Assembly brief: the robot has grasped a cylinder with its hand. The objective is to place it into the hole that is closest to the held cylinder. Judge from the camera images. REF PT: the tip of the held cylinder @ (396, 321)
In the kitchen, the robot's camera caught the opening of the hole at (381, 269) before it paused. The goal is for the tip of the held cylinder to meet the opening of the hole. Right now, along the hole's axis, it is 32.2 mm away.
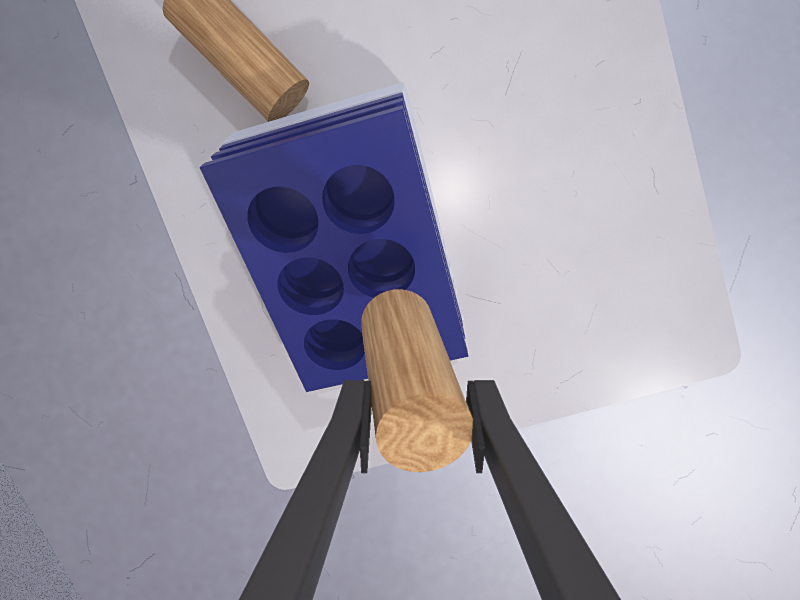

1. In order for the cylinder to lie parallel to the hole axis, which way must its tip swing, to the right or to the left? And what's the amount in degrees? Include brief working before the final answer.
Tip at (396, 321)
50 mm back along its center line: (416, 398)
If it were straight, that would be at (395, 411)
The difference has a component of 20.0 px to the right
At about 3.3 px/mm, that's 20.0 / 3.3 = 6.1 mm
Its tail end leans asin(6.1 / 50) = 7° that way, so its tip points to the left
So: Right, 7°

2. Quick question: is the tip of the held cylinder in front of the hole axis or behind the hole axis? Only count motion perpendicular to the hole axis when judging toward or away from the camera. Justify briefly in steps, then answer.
Tip at (396, 321), hole at (381, 269)
Gap along the axis ≈ 32.2 mm
Pushed straight in, it lands at (397, 281)
Its miss has a component of 10.9 px away from the viewer
Scale that way ≈ 2.05 px/mm
Offset = 10.9 / 2.05 = 5.3 mm
So: Behind

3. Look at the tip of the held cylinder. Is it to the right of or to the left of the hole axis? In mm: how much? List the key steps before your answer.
Tip at (396, 321), hole at (381, 269)
Gap along the axis ≈ 32.2 mm
Pushed straight in, it lands at (397, 281)
Its miss has a component of 16.1 px to the right
Scale that way ≈ 2.32 px/mm
Offset = 16.1 / 2.32 = 6.9 mm
So: Right, 6.9 mm

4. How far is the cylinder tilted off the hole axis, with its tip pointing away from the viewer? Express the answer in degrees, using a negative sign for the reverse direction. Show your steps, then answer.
If it were straight, the cylinder would be seen about 33° from end-on
It's seen about 28° from end-on
Its tail end leans 33 - 28 = 5° toward the viewer, so its tip points away from the viewer
So: +5

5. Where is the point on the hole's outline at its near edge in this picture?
(382, 238)

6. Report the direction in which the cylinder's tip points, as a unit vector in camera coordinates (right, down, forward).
[-0.12, -0.43, 0.90]

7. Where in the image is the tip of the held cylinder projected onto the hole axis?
(378, 309)
